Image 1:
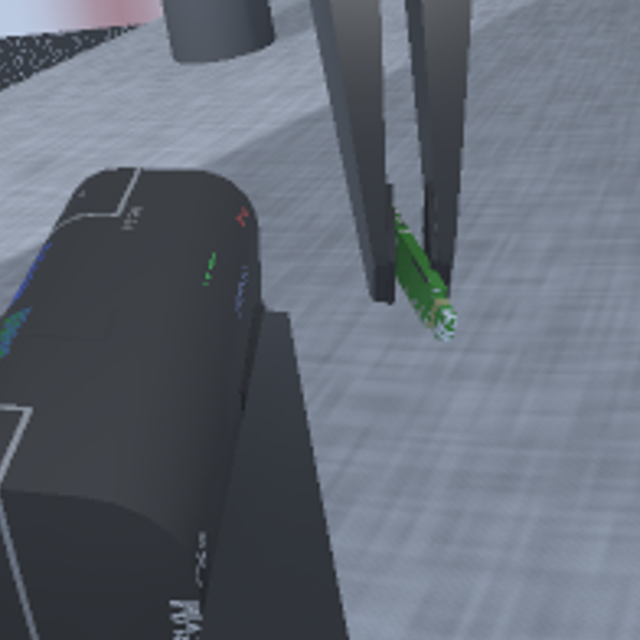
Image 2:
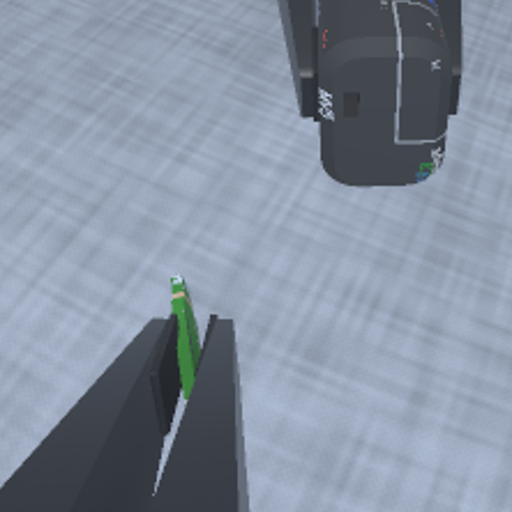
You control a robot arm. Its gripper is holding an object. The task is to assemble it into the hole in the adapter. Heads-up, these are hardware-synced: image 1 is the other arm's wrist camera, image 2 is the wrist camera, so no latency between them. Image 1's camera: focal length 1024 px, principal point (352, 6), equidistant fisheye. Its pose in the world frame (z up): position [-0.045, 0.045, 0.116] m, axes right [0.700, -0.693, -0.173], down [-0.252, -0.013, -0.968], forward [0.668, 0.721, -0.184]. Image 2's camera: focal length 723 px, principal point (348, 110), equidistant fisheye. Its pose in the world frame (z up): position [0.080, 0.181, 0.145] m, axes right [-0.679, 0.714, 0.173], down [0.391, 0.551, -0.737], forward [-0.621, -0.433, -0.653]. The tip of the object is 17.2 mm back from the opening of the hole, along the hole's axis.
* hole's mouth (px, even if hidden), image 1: (215, 252)
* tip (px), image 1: (449, 330)
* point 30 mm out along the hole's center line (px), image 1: (243, 145)
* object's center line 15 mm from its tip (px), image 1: (417, 277)
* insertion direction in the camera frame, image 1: [0.00, 0.26, -0.97]
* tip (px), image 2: (180, 281)
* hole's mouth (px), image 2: (351, 105)
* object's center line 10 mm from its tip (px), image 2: (187, 332)
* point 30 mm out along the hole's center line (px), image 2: (359, 252)
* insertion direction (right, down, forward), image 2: [-0.03, -0.61, 0.79]
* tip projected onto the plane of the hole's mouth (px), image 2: (193, 205)
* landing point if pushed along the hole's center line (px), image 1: (461, 409)

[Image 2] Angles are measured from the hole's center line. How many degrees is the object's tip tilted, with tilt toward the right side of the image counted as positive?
-13°

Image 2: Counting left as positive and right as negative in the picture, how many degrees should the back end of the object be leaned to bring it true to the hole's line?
13°

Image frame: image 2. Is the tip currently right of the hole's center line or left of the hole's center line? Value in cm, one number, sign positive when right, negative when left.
-2.44

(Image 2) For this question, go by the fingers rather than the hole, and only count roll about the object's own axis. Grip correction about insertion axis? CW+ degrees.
+10°

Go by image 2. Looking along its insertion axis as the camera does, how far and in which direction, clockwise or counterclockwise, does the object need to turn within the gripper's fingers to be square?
It needs to turn 10° clockwise in the fingers.

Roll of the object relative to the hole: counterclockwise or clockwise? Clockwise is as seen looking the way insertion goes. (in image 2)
counterclockwise

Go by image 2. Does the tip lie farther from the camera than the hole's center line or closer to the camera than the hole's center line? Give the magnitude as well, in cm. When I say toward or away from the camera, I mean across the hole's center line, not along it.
2.49 cm farther

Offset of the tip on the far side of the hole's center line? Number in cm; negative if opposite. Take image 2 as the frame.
2.49

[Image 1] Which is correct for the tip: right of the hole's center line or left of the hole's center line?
right

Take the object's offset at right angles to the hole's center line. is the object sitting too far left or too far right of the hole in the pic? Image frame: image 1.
too far right
